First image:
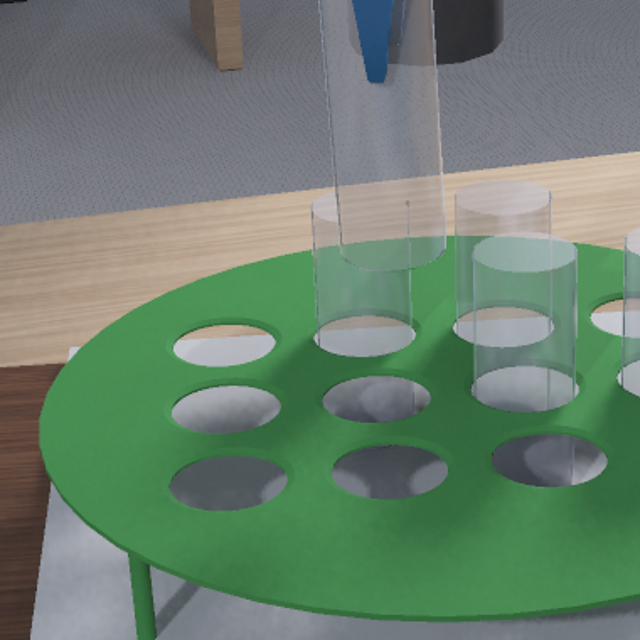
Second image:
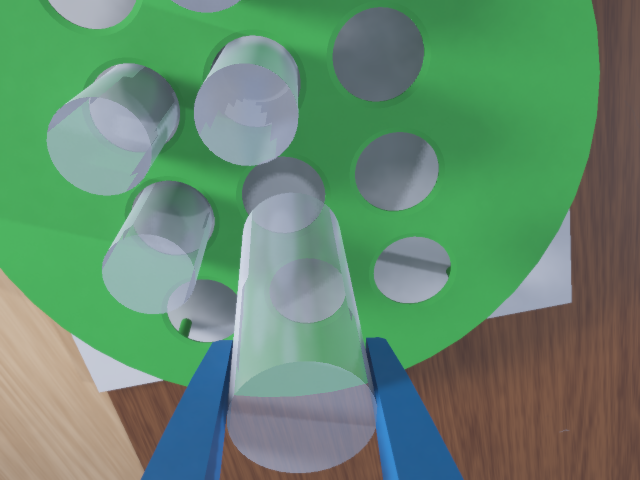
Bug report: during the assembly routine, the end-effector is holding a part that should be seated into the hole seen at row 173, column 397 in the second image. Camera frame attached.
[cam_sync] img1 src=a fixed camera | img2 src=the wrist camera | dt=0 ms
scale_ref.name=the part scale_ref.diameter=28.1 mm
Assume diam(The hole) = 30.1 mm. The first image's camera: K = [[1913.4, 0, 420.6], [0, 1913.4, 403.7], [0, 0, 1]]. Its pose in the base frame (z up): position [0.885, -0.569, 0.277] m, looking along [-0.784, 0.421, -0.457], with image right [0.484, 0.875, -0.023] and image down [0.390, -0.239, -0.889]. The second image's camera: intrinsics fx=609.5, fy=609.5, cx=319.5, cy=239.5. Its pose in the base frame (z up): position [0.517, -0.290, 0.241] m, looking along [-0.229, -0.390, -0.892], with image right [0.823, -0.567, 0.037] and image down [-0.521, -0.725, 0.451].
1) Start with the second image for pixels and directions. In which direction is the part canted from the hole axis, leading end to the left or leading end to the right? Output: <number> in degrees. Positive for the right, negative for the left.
-1.4
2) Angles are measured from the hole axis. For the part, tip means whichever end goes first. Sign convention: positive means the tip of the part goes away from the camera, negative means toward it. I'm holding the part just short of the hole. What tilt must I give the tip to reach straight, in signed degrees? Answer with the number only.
2.2
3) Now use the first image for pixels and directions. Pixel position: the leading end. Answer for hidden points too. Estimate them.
(393, 251)
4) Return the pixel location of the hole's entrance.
(389, 467)
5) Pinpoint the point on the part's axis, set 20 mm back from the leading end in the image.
(388, 181)
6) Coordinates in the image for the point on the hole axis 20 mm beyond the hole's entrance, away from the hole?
(387, 397)
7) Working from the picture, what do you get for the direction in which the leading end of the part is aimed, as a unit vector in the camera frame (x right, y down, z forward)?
[0.06, 0.87, 0.48]
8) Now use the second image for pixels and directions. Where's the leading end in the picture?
(291, 235)
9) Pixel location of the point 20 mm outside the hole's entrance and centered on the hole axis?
(406, 195)
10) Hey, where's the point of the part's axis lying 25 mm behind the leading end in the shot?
(294, 282)
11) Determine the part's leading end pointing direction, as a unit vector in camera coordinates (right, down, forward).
[-0.07, -0.48, 0.88]
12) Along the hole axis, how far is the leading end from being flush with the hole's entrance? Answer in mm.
44.2 mm
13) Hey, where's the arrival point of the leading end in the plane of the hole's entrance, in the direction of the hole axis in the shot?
(292, 180)
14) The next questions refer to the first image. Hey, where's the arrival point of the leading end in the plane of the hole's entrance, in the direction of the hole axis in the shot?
(398, 400)
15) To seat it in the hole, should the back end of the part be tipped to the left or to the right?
right
